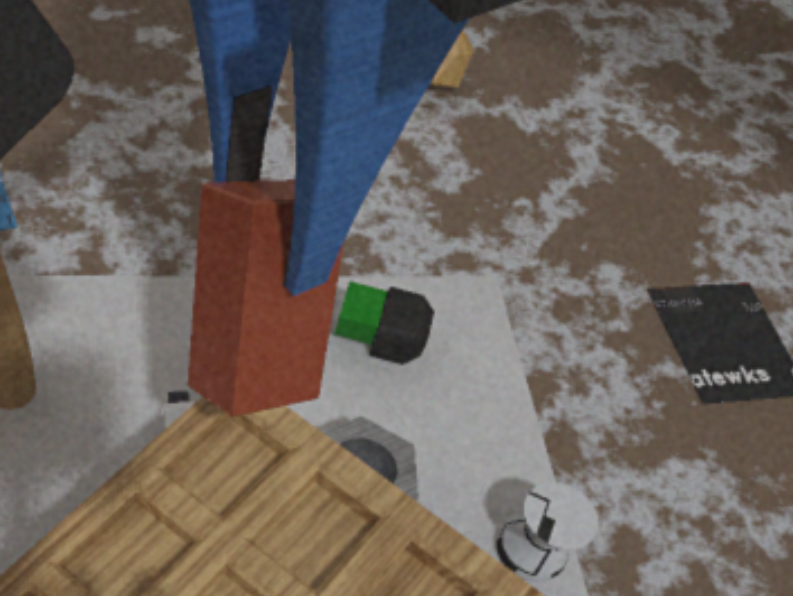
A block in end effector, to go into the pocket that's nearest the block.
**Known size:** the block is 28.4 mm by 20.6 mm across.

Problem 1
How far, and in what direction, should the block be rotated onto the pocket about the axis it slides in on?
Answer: 17 degrees counterclockwise
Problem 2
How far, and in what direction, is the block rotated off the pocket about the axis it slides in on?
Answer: 17 degrees clockwise
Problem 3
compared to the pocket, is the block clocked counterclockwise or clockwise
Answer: clockwise
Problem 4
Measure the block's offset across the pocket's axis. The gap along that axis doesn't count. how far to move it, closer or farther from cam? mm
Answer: closer, 3.2 mm
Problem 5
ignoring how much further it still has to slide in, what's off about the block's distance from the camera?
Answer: it's too far
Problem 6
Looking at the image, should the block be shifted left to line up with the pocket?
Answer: Yes
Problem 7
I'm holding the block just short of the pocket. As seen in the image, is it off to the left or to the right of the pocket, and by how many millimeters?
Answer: To the right, 4.4 mm
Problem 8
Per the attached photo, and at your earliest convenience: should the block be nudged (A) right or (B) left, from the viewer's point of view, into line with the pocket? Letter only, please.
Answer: B
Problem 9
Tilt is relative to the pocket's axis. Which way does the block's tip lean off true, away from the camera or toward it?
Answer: Toward
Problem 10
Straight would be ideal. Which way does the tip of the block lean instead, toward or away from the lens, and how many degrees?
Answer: Toward the lens, 30°
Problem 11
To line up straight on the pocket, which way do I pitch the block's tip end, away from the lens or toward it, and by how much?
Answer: Away from the lens, 30°
